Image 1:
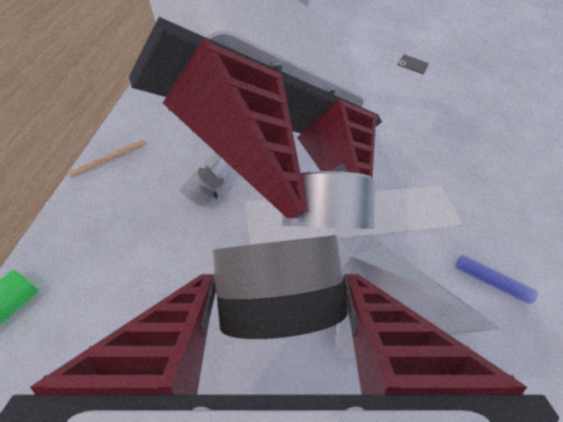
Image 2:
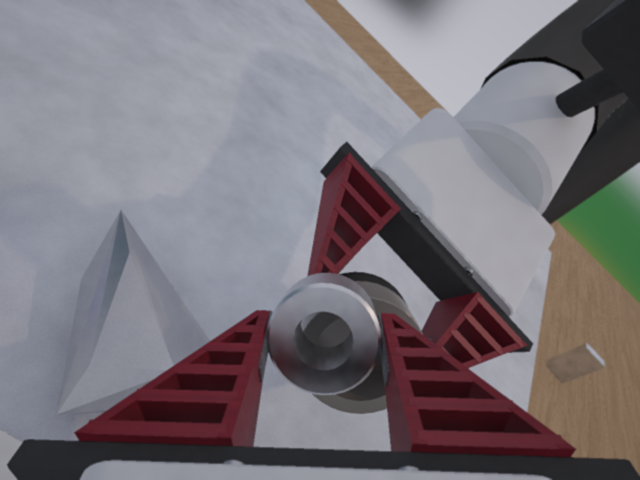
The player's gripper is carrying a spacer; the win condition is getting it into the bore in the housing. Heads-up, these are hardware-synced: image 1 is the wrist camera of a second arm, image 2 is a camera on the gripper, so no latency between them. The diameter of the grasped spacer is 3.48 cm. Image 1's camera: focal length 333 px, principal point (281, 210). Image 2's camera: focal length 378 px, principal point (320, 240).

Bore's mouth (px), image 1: (274, 242)
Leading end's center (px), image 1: (327, 227)
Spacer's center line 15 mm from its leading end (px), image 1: (328, 188)
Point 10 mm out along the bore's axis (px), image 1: (272, 216)
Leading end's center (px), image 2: (326, 322)
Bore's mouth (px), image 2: (361, 358)
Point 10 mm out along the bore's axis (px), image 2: (364, 373)
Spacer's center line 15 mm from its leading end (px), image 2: (323, 336)
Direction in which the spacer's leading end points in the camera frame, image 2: [0.07, -0.09, 0.99]
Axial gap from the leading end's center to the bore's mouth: 3.2 mm
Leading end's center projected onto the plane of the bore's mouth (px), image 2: (326, 318)
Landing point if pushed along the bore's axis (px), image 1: (328, 235)

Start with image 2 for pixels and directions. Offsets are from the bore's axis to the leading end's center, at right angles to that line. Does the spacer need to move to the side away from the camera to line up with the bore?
Yes

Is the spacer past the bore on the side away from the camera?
No

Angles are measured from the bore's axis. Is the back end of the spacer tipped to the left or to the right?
left

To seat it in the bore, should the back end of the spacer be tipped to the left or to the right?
right

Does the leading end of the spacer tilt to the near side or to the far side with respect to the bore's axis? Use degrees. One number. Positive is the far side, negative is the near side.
9
